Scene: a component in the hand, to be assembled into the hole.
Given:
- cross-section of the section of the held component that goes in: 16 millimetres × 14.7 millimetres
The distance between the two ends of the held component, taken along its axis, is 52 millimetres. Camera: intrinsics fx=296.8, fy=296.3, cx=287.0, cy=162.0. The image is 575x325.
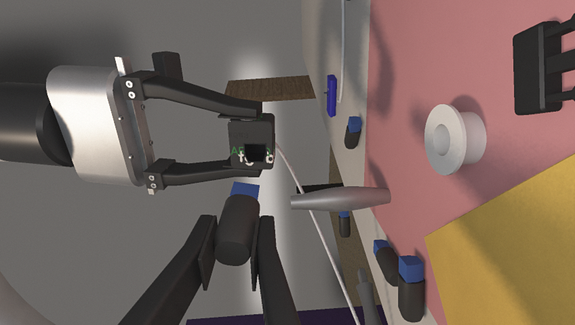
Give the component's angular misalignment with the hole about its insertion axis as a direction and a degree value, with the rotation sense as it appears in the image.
clockwise 9 deg

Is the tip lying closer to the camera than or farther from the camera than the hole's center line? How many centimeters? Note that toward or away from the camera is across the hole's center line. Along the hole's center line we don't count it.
0.15 cm farther

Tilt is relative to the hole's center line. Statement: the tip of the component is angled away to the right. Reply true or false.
false

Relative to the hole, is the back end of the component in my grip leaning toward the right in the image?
Yes

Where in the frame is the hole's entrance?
(255, 153)

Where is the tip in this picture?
(245, 192)

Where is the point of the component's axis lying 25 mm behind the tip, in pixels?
(240, 218)

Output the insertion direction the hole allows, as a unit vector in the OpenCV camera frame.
[0.04, -0.47, 0.88]

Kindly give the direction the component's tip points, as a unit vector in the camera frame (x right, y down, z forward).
[0.00, -0.47, 0.88]

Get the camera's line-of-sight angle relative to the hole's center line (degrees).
27

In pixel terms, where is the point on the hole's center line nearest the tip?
(243, 190)

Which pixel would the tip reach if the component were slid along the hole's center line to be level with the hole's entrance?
(257, 155)

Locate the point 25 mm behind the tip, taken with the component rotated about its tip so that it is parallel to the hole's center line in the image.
(238, 218)

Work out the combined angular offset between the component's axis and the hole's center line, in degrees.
2
